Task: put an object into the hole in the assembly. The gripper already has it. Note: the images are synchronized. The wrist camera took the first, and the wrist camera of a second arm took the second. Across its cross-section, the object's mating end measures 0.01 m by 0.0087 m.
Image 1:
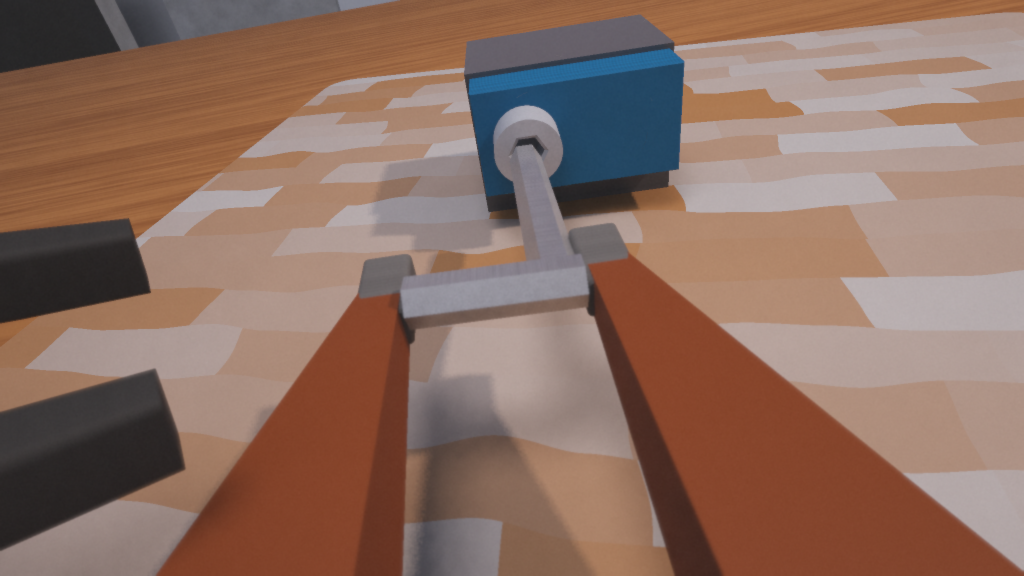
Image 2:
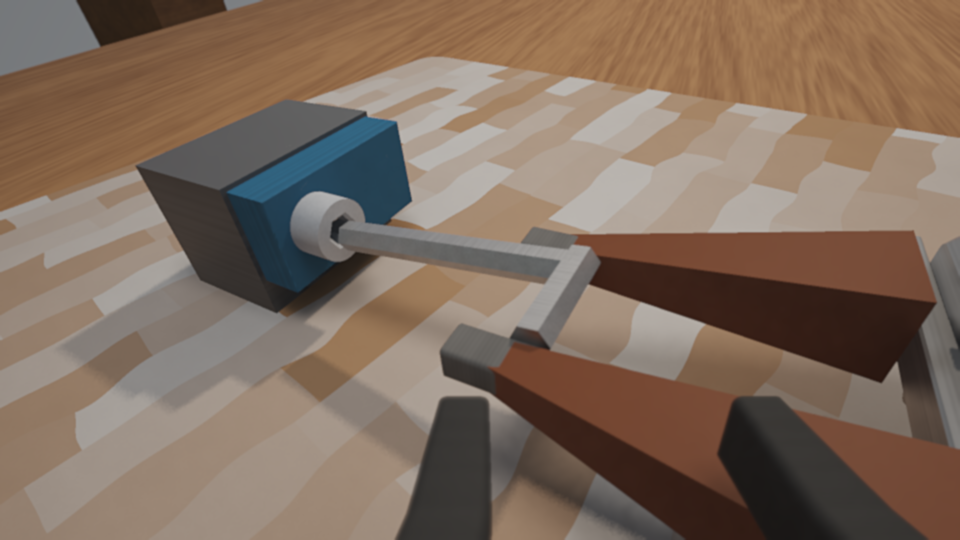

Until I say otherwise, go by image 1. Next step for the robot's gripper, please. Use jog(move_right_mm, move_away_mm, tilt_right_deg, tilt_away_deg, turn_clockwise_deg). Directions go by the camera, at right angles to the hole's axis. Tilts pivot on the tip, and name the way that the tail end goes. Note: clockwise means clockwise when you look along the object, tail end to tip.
jog(1.3, -0.2, -2, 7, -1)
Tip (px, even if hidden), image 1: (525, 158)
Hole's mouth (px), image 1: (528, 153)
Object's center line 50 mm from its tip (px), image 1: (541, 219)
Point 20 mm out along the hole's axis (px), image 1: (533, 180)
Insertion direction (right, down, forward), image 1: [-0.04, -0.59, 0.81]
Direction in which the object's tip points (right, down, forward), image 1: [-0.04, -0.49, 0.87]
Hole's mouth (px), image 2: (342, 230)
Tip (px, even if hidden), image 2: (347, 235)
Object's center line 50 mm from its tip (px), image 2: (472, 254)
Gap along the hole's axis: 3 mm
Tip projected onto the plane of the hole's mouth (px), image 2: (340, 233)
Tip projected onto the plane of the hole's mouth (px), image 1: (524, 154)

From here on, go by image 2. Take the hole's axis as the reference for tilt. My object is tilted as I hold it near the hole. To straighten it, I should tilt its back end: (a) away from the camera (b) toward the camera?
a

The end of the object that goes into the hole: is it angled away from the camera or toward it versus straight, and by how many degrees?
Away from the camera, 4°

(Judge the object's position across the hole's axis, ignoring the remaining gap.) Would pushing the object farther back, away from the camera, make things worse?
No
